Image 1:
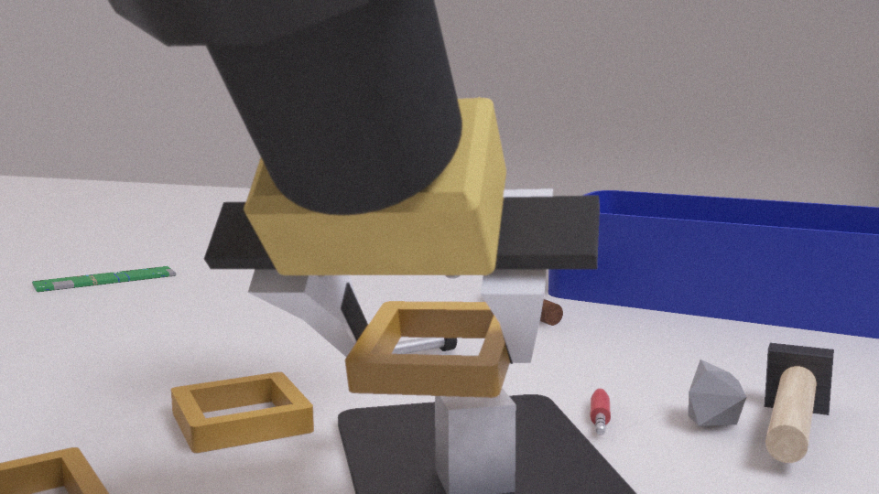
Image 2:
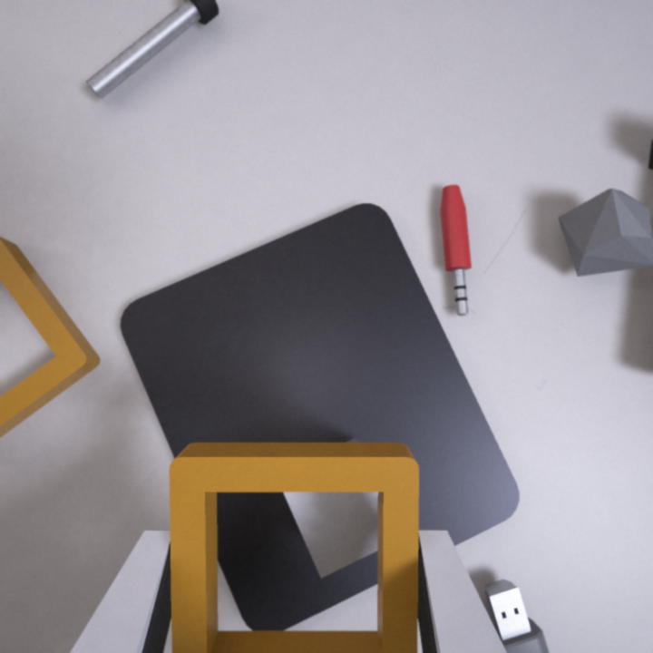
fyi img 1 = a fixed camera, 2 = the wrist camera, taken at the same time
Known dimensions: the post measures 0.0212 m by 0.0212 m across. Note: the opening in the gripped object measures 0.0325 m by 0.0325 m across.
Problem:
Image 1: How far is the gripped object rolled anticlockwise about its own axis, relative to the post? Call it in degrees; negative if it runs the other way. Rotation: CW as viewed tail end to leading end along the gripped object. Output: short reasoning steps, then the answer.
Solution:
Across its leading end, its midline runs from (368, 358) to (510, 362)
Matched to the post, that would run from (366, 372) to (508, 348)
So it's rolled about 24° clockwise
Final answer: -24

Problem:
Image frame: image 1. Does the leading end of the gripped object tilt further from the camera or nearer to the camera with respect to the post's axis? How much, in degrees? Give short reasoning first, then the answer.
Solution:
Leading end at (438, 360)
10 mm back along its center line: (435, 331)
If it were straight, that would be at (437, 329)
The difference has a component of 1.3 px nearer to the camera
At about 0.92 px/mm, that's 1.3 / 0.92 = 1.4 mm
Its tail end leans asin(1.4 / 10) = 8° that way, so its leading end points further from the camera
Final answer: further, 8 degrees

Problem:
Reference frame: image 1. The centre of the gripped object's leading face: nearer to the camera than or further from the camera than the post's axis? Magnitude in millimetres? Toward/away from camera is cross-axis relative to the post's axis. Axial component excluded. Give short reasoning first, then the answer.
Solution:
Image 1: leading end at (438, 360), post at (474, 395)
Image 2: leading end at (297, 552), post at (344, 513)
Let g be the gap along the axis, d the offset away from image 1's camera, and s the offset to the right in image 1
s ≈ -11.2 mm
In image 1 it looks 10.7 mm out along the axis: 0.94 g + 0.35 d + 0.01 s = 10.7
In image 2 it looks 4.3 mm out along the axis: 0.24 g - 0.97 d + 0.09 s = 4.3
Solving: g = 12.4 mm, d = -2.4 mm
Final answer: nearer, 2.4 mm

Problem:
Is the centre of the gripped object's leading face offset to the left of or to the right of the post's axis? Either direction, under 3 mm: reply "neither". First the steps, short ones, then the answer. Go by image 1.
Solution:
Leading end at (438, 360), post at (474, 395)
Gap along the axis ≈ 12.4 mm
Pushed straight on, it lands at (438, 398)
Its miss has a component of 35.5 px to the left
Scale that way ≈ 3.18 px/mm
Offset = 35.5 / 3.18 = 11.2 mm
Final answer: left

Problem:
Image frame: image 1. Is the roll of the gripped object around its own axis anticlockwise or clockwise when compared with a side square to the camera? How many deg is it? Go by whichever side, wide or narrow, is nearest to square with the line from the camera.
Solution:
clockwise, 15 degrees

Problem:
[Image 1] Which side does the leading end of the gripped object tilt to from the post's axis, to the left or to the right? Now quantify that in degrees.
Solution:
right, 4 degrees

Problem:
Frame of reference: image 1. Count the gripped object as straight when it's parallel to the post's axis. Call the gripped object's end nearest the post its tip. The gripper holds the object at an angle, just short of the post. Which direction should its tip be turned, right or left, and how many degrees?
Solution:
Left, 4 degrees
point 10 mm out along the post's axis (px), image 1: (474, 365)
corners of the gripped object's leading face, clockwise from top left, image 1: (387, 328), (520, 330), (499, 398), (346, 393)
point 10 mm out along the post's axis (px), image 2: (347, 525)
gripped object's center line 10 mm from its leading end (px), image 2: (294, 578)
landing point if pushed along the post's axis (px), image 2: (298, 535)

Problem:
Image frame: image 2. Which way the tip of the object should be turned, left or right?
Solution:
It should be turned to the left.
